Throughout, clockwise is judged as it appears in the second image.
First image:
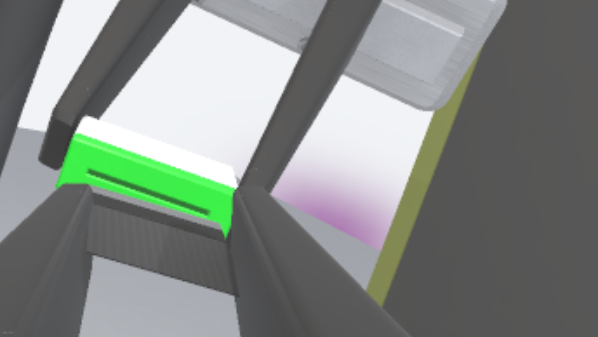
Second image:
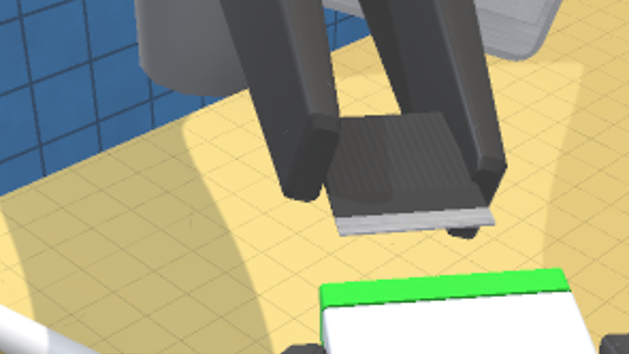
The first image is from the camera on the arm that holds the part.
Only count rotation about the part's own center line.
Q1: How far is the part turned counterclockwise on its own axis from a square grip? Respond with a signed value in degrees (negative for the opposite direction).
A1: 17
